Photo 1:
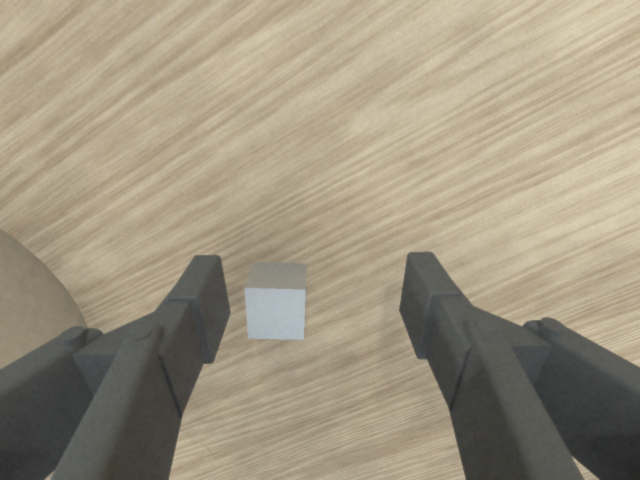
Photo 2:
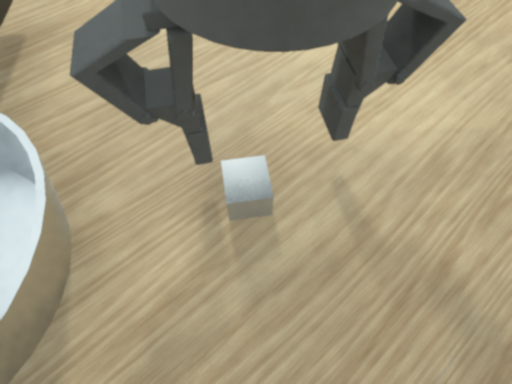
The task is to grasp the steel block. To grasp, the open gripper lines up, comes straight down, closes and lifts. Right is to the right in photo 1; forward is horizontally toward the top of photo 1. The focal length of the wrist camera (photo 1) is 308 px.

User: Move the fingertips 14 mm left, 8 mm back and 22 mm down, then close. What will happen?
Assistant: It's held firmly, and lifts cleanly.

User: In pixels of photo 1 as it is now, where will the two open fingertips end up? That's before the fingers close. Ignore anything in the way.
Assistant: [207, 270] and [353, 268]

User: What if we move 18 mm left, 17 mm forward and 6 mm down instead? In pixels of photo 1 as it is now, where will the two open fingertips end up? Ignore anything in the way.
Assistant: [171, 236] and [352, 233]

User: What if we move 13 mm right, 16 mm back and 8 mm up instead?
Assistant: [264, 337] and [439, 334]

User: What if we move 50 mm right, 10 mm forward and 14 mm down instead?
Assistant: [365, 241] and [527, 239]
